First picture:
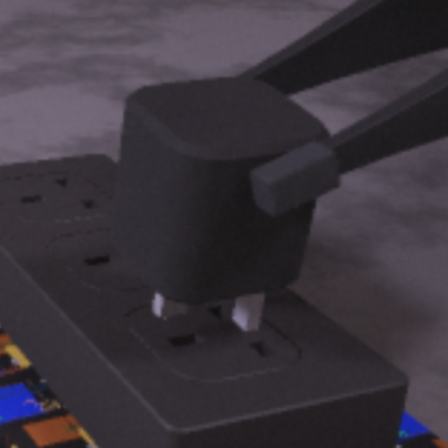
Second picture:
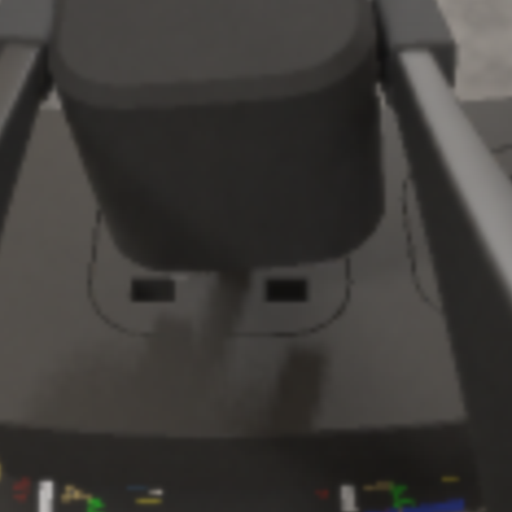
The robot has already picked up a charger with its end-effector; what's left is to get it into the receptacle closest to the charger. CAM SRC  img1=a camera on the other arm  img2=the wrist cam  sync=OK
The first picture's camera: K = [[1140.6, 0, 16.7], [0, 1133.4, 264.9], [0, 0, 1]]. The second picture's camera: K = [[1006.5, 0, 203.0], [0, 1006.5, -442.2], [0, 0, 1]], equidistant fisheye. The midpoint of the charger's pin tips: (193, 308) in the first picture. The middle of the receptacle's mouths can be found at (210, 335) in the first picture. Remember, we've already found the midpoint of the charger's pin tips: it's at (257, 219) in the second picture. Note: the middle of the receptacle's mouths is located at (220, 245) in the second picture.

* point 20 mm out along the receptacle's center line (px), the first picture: (217, 268)
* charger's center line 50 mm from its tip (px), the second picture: (217, 21)
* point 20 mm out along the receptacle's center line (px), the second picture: (218, 181)
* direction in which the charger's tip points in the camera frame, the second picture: [0.14, 0.94, 0.30]
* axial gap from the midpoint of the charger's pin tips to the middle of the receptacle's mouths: 5.4 mm
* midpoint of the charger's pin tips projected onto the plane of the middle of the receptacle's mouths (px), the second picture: (257, 236)
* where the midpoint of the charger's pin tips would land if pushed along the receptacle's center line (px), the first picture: (192, 326)
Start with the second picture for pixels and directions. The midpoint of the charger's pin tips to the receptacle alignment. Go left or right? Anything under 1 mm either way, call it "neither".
left
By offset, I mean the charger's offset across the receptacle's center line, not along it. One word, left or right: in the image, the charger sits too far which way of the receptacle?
right
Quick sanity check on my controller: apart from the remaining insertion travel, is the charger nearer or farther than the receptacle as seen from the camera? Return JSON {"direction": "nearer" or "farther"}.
{"direction": "farther"}
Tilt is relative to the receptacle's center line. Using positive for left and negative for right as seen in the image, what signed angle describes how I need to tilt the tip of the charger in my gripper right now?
7.0°
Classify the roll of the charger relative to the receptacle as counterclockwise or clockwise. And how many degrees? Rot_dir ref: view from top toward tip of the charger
clockwise, 0.3°
